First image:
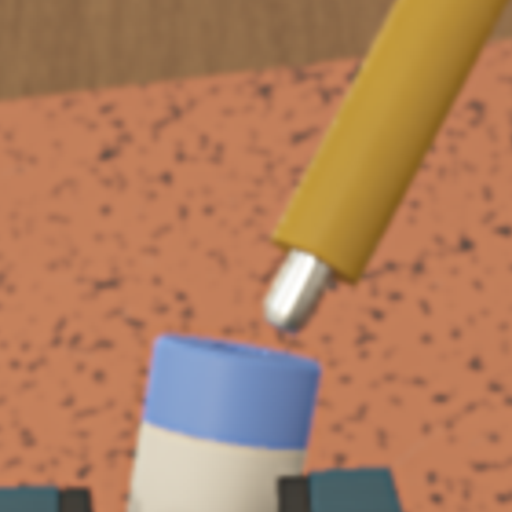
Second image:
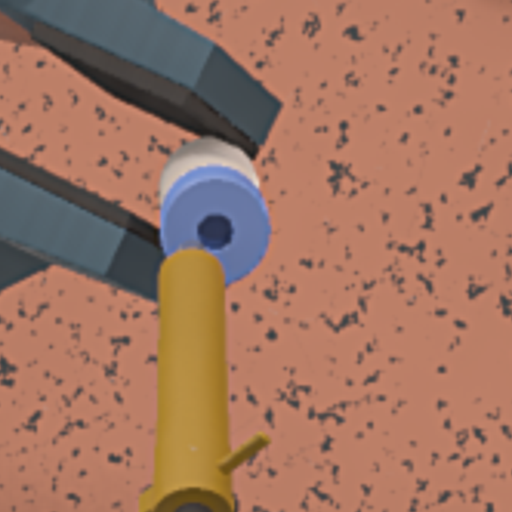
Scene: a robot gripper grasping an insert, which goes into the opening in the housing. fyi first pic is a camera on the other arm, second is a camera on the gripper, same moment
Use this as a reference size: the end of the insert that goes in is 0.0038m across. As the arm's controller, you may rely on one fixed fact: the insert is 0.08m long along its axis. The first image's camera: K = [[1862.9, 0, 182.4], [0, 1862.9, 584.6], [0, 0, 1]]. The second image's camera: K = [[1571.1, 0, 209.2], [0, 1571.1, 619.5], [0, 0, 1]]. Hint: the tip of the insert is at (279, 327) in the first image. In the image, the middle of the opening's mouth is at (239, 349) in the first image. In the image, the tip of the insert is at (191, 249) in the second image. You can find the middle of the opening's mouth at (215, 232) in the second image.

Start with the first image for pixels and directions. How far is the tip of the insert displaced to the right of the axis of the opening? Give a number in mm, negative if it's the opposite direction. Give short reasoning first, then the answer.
Tip at (279, 327), opening at (239, 349)
Gap along the axis ≈ 2.3 mm
Pushed straight in, it lands at (274, 357)
Its miss has a component of 35.2 px to the right
Scale that way ≈ 13.03 px/mm
Offset = 35.2 / 13.03 = 2.7 mm
Answer: +2.7
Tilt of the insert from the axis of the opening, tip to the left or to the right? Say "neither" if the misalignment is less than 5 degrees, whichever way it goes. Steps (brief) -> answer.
Tip at (279, 327)
20 mm back along its center line: (404, 92)
If it were straight, that would be at (327, 58)
The difference has a component of 83.2 px to the right
At about 13.39 px/mm, that's 83.2 / 13.39 = 6.2 mm
Its back end leans asin(6.2 / 20) = 18° that way, so its tip points to the left
Answer: Left
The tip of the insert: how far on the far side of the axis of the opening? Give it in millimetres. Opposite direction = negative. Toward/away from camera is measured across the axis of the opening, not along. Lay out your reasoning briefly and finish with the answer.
The first image: tip at (279, 327), opening at (239, 349)
The second image: tip at (191, 249), opening at (215, 232)
Let g be the gap along the axis, d the offset away from the first image's camera, and s the offset to the right in the first image
s ≈ 2.7 mm
In the first image it looks 2.1 mm out along the axis: 1.0 g + 0.08 d = 2.1
In the second image it looks -3.1 mm across the axis (right is positive): 0.76 d - 0.64 s = -3.1
Solving: g = 2.2 mm, d = -1.8 mm
Answer: -1.8
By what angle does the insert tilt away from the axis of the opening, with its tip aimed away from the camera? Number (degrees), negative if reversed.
-9
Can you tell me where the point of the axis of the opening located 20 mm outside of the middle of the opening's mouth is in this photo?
(285, 85)
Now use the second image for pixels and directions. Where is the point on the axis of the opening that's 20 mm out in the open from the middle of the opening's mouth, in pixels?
(223, 274)
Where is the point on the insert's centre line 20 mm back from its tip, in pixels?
(192, 354)
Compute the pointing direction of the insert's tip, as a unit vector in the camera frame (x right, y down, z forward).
[-0.01, -0.73, 0.68]
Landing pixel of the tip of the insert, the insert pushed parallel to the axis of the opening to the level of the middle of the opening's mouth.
(191, 244)
